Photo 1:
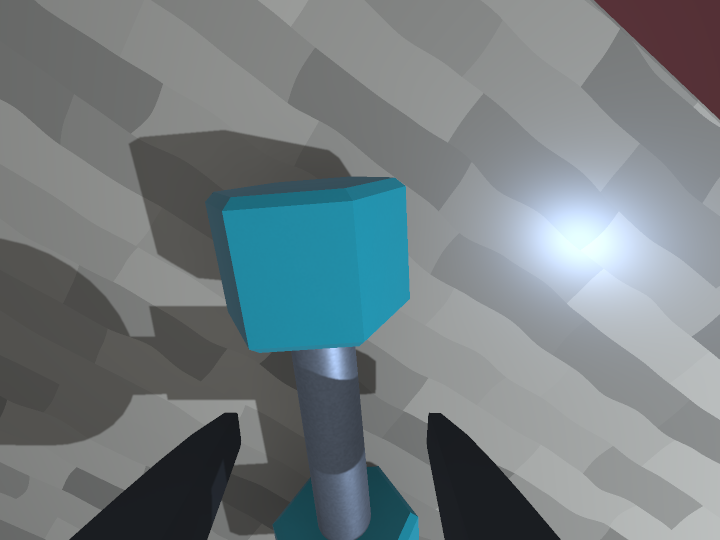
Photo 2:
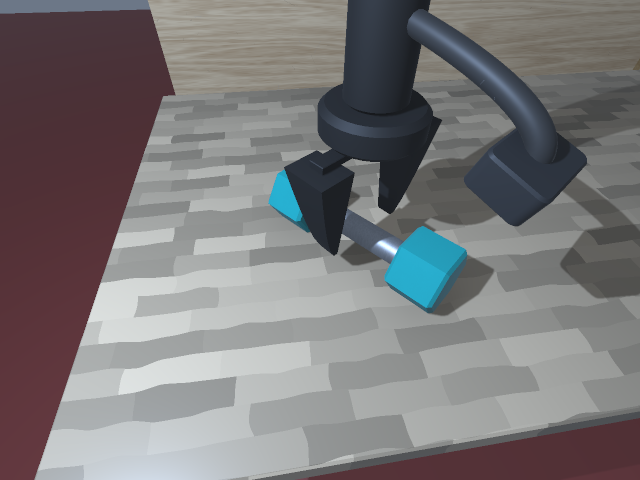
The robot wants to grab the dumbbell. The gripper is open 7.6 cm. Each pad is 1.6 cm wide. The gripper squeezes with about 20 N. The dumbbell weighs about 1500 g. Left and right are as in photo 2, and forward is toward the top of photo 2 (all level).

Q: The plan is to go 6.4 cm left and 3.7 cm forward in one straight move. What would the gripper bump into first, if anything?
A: The dumbbell
